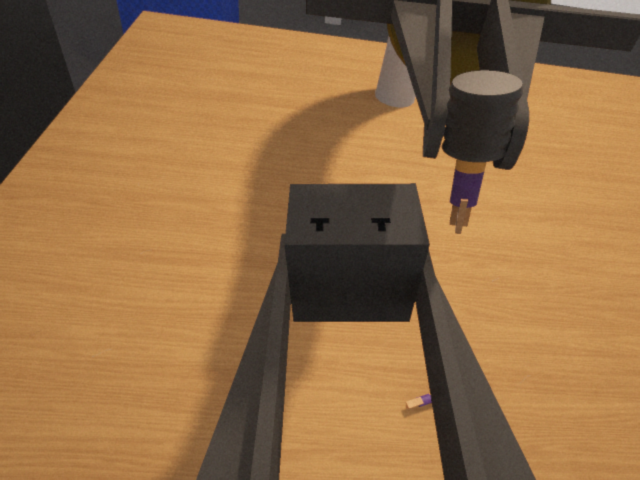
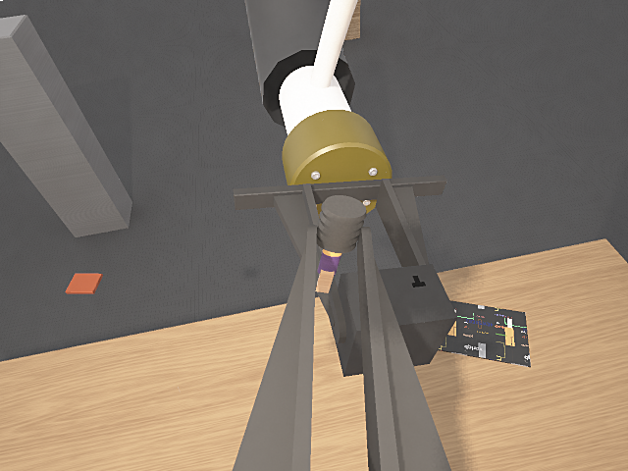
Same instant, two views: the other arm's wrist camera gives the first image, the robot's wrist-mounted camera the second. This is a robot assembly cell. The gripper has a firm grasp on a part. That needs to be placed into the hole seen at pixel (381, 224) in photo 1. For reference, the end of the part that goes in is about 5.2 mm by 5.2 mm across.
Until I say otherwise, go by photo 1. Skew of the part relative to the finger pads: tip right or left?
Right
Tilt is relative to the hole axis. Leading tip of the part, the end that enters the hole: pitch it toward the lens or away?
Toward the lens
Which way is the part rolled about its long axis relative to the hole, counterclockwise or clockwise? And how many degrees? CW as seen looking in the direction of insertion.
14 deg clockwise
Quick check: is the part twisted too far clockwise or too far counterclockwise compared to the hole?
clockwise
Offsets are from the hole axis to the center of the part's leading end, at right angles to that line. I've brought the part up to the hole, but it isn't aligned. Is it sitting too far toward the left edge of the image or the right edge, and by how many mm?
The right edge, 22.1 mm
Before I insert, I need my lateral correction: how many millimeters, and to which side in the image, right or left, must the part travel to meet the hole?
22.1 mm, left
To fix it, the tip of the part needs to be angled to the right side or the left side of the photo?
It needs to be angled to the left side.
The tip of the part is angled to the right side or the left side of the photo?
It is angled to the right side.
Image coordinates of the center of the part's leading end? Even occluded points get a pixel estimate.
[458, 227]
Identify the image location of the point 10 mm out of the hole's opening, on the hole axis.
[384, 199]
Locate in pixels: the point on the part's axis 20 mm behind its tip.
[468, 174]
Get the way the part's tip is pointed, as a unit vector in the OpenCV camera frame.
[0.11, 0.68, 0.73]
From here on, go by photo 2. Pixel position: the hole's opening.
[375, 285]
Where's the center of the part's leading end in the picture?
[322, 287]
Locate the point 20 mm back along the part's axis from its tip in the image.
[331, 255]
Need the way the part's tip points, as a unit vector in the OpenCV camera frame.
[-0.15, 0.69, 0.71]
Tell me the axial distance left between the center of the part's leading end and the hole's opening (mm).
0.3
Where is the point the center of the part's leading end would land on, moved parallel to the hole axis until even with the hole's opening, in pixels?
[322, 288]
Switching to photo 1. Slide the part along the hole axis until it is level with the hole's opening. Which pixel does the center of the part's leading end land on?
[457, 228]
